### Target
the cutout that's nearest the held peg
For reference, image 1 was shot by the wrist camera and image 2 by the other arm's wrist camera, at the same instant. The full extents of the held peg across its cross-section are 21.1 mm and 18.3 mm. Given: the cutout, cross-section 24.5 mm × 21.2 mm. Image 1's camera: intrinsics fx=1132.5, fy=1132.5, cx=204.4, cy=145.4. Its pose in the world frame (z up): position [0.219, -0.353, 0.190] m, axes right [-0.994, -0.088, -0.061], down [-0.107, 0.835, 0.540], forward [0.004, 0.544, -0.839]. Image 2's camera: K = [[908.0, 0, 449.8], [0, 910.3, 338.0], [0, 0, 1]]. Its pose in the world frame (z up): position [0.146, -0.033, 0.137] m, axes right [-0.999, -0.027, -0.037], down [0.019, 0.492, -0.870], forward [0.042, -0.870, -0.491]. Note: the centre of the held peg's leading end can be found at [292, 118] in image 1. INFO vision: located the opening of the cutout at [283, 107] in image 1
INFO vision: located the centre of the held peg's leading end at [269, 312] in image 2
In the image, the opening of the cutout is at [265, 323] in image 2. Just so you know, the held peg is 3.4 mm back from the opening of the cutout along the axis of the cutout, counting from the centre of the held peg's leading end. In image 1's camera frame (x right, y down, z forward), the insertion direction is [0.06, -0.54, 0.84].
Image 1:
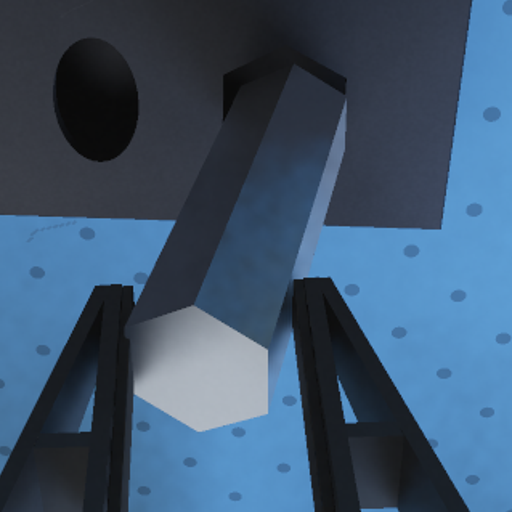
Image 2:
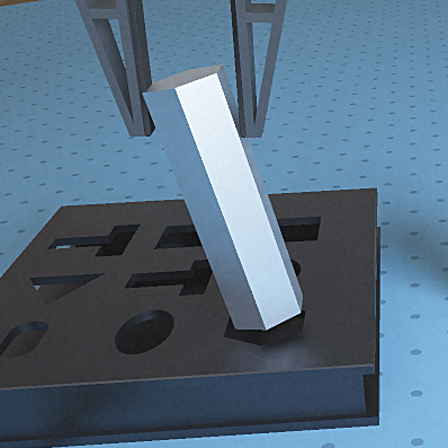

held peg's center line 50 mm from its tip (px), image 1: [224, 297]
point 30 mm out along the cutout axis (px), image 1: [282, 207]
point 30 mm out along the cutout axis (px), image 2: [249, 222]
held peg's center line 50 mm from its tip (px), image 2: [205, 137]
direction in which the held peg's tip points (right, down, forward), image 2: [0.23, 0.85, 0.47]
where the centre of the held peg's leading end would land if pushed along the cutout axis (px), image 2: [271, 323]
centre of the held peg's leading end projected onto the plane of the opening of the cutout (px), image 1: [292, 107]
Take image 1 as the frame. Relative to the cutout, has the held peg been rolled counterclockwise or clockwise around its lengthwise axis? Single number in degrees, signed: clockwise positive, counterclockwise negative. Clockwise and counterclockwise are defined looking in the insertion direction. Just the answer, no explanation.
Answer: -2
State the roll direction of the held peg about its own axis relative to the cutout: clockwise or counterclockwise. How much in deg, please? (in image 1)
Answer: counterclockwise, 2°
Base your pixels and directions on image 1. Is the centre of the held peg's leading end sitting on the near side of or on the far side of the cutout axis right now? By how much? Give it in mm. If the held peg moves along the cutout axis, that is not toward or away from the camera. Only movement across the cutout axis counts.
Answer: far side, 0.1 mm
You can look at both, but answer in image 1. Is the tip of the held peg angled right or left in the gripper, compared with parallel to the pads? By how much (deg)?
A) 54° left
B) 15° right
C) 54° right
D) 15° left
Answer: B
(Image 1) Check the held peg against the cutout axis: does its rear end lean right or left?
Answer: left
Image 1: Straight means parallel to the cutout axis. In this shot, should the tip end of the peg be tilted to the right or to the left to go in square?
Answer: It should be tilted to the left.
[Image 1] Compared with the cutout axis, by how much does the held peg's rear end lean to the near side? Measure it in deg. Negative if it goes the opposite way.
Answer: 2
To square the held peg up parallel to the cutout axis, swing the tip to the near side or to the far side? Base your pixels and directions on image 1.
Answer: near side
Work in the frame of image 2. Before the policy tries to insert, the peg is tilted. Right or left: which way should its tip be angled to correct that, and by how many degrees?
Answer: Left, 11 degrees
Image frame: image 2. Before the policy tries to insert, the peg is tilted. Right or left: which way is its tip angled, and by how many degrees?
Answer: Right, 11 degrees
